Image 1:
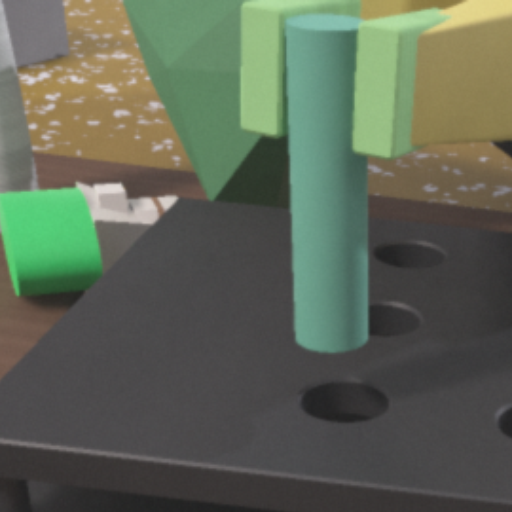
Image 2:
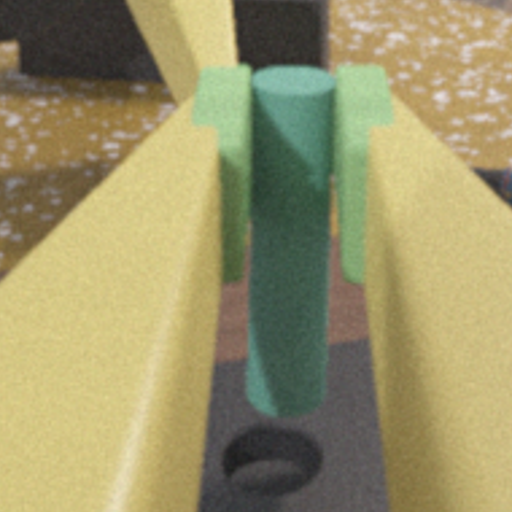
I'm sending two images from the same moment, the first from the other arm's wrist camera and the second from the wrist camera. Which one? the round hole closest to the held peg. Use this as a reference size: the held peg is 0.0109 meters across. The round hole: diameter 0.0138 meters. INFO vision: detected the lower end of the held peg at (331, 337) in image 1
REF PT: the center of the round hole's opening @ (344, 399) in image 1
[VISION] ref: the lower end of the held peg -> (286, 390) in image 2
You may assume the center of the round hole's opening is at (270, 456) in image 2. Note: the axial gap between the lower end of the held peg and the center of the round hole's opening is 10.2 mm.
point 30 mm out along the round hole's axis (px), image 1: (346, 213)
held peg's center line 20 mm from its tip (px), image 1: (329, 208)
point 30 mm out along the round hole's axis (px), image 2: (269, 259)
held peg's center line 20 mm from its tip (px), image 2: (289, 259)
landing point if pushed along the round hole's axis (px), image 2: (286, 455)
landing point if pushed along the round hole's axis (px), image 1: (331, 396)
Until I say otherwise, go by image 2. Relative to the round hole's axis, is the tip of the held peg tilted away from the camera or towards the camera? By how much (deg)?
away, 1 deg
